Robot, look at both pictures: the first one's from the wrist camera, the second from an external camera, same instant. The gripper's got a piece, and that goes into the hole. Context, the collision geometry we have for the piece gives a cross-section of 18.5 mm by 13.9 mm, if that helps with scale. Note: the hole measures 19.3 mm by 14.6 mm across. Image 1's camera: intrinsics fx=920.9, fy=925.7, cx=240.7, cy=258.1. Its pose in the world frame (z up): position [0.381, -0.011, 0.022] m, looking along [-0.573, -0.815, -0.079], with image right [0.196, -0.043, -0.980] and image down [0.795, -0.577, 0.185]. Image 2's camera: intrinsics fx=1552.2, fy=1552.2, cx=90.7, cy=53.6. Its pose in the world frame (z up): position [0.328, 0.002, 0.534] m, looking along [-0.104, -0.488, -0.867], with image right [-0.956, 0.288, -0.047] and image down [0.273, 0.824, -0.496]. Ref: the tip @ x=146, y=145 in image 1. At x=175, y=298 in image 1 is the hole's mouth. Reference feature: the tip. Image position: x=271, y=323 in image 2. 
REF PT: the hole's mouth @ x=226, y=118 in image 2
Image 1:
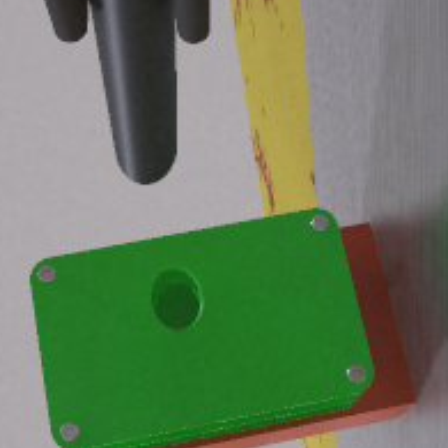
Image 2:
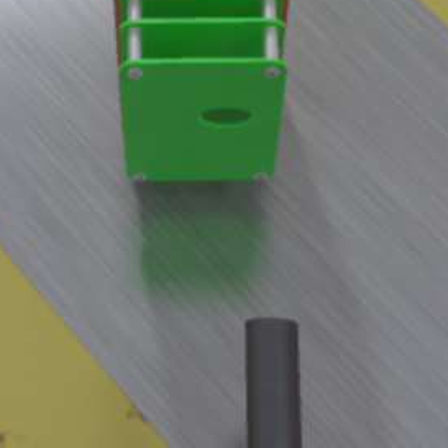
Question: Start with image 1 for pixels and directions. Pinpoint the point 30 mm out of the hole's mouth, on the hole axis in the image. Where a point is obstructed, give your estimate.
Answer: x=170, y=268
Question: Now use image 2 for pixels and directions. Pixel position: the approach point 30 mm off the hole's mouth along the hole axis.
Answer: x=228, y=192
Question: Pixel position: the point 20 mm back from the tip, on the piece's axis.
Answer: x=272, y=380
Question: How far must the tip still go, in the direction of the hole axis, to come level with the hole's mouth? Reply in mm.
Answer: 80 mm
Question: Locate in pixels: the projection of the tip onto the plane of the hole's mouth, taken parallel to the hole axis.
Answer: x=262, y=117
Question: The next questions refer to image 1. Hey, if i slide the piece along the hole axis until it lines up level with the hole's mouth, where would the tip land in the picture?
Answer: x=166, y=257
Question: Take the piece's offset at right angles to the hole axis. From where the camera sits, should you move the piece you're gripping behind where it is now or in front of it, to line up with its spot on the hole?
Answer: In front
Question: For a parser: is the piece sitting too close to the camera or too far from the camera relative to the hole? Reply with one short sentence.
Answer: It is too far from the camera.
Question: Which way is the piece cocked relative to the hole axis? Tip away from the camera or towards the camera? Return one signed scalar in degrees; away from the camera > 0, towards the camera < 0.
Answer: 1
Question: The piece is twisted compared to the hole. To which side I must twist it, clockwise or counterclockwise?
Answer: Counterclockwise
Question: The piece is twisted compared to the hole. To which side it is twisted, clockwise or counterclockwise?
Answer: Clockwise
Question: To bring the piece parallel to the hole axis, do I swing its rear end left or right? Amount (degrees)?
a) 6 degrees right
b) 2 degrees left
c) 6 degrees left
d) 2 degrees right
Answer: b
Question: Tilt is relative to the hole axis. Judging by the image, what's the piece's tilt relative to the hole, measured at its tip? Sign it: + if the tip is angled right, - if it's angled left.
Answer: -2°
